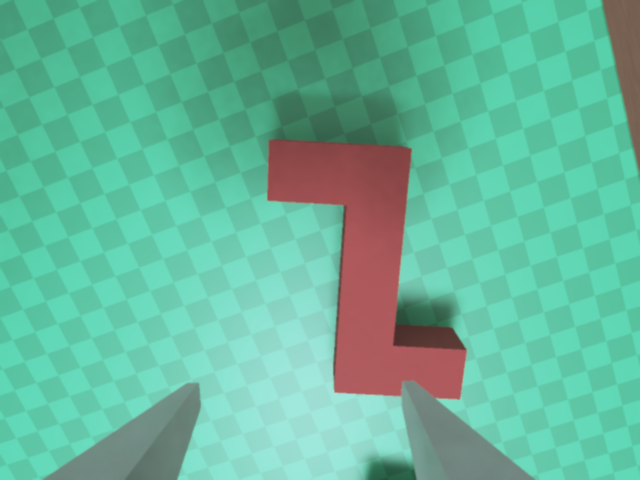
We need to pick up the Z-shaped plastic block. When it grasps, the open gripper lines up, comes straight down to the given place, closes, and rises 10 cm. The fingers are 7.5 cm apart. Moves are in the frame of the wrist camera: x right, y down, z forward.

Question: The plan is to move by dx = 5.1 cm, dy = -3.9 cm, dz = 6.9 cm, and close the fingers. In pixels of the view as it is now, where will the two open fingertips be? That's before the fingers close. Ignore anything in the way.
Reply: [332, 275] and [478, 273]

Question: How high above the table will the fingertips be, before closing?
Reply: 2.2 cm

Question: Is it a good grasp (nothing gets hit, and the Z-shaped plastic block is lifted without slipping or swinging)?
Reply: Yes

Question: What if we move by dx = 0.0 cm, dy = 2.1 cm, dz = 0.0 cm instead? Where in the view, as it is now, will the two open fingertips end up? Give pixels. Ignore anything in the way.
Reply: [200, 450] and [401, 449]
